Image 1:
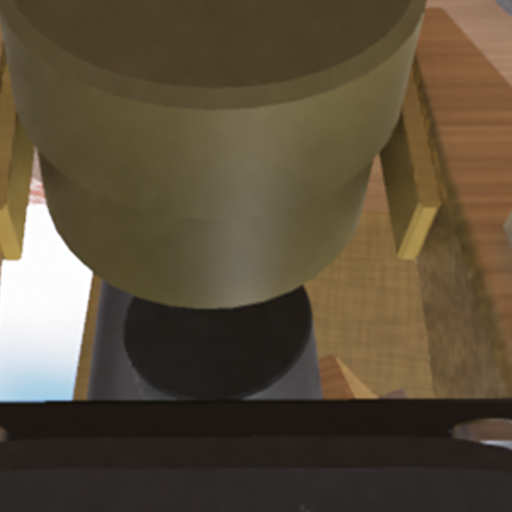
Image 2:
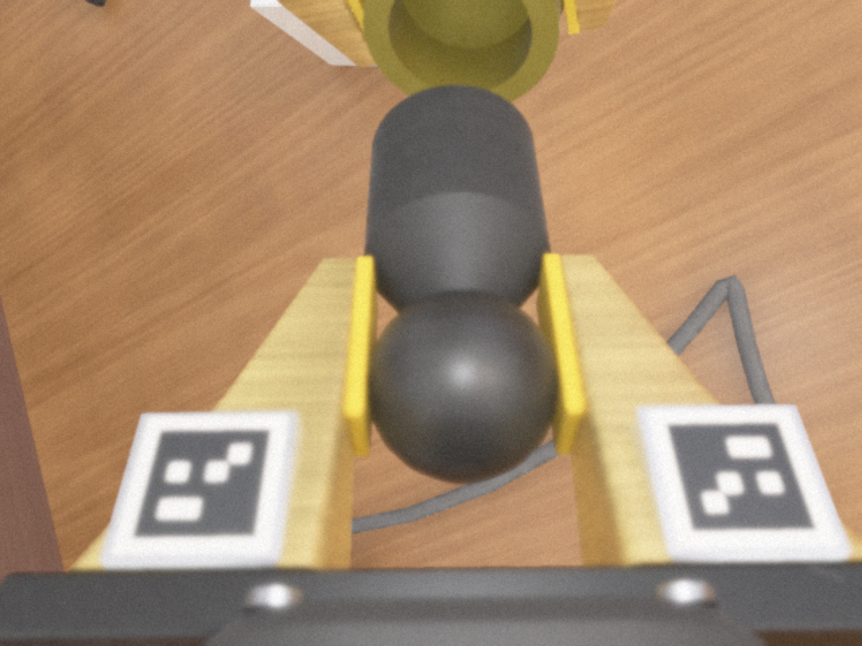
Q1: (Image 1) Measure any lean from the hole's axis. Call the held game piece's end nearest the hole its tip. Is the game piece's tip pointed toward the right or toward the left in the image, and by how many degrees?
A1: Toward the left, 10.1°

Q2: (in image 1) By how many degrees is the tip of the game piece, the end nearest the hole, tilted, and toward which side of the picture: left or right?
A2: 10.1° to the left

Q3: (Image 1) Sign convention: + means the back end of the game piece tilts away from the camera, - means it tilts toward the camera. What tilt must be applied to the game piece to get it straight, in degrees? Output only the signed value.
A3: +4.3

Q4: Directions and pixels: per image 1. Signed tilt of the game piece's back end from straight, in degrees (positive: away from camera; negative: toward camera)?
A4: -4.3°

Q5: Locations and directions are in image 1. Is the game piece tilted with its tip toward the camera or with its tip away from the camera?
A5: It's tilted 4.3° with its tip away from the camera.

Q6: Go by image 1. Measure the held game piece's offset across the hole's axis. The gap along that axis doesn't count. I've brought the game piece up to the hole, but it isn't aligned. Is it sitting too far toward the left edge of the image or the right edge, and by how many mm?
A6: The right edge, 2.5 mm

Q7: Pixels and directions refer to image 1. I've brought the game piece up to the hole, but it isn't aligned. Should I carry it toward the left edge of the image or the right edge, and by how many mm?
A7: The left edge, 2.5 mm
